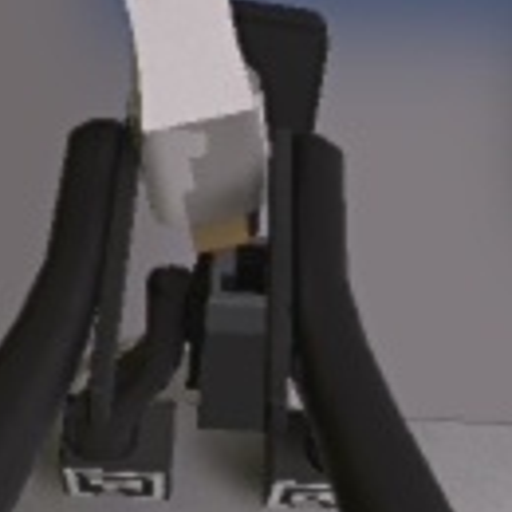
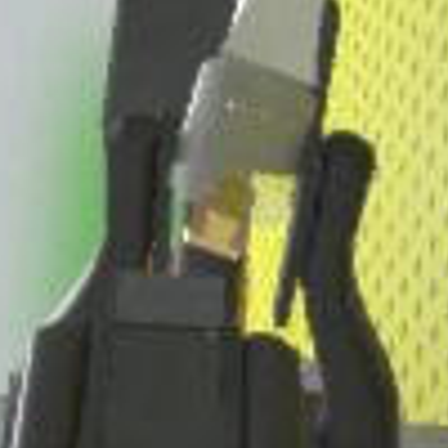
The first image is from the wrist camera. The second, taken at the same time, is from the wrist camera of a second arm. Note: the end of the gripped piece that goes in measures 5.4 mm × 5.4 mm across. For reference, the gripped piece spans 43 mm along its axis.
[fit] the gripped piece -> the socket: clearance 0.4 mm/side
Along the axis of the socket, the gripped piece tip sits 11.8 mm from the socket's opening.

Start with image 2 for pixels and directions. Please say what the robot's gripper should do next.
Tilt the gripped piece's back end 9.5° to the left and 4.8° further from the camera, pivoting on its leading end. Twist it 14.0° clockwise, as seen from its back end. Shift the gripped piece 4.0 mm to the left and 2.9 mm nearer to the camera. Then slide it straight in.
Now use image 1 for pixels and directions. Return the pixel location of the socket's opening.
[250, 268]
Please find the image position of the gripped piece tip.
[217, 227]
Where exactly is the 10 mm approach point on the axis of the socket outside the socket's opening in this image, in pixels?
[257, 217]
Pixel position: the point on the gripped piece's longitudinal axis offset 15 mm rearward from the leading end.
[198, 125]
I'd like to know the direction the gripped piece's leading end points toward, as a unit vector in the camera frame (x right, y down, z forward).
[0.08, 0.63, 0.77]
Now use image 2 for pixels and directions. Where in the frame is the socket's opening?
[169, 306]
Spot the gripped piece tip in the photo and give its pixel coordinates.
[219, 234]
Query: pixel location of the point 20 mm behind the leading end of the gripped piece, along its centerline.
[259, 84]
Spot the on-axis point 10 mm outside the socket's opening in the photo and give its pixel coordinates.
[175, 223]
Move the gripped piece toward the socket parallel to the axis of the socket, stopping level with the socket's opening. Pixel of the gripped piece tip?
[214, 330]
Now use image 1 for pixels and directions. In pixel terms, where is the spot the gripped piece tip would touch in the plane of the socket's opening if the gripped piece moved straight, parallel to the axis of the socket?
[211, 288]
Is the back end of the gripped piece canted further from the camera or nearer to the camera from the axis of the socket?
further
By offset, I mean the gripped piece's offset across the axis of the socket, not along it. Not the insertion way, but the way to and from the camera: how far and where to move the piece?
3.0 mm farther from the camera
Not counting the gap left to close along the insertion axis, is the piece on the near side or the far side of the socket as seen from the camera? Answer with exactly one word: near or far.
near
